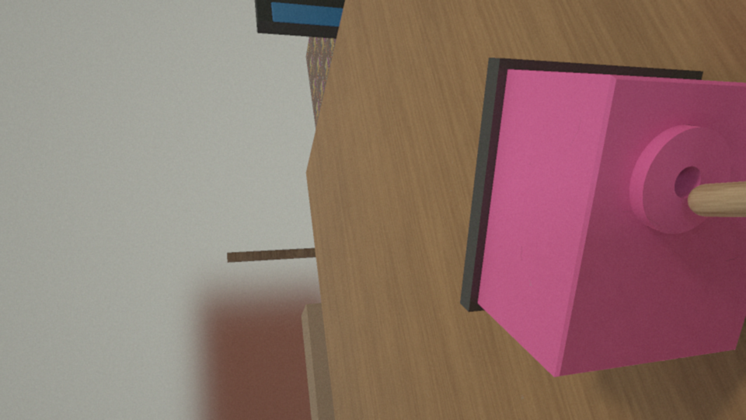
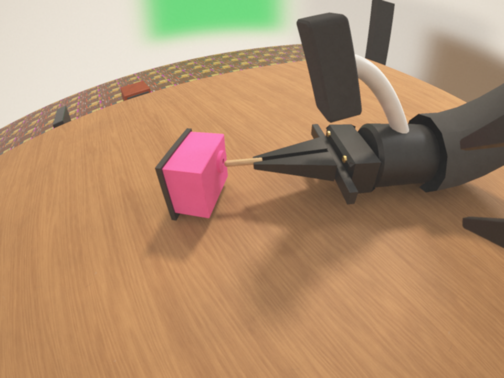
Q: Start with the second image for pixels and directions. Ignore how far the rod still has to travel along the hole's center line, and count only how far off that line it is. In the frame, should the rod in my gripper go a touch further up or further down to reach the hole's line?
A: up
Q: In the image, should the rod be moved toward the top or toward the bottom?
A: Top
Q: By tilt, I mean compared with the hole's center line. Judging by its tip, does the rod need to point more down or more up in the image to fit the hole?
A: up
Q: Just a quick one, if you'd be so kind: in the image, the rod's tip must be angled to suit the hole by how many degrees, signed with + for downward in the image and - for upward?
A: -11°
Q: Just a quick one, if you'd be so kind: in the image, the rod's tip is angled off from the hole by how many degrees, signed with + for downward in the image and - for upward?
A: +11°
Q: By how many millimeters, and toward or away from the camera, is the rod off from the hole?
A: 1.8 mm toward the camera.
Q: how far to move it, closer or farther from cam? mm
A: farther, 1.8 mm
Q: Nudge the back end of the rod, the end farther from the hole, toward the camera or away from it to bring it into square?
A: Toward the camera
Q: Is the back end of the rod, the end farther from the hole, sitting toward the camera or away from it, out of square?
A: Away from it
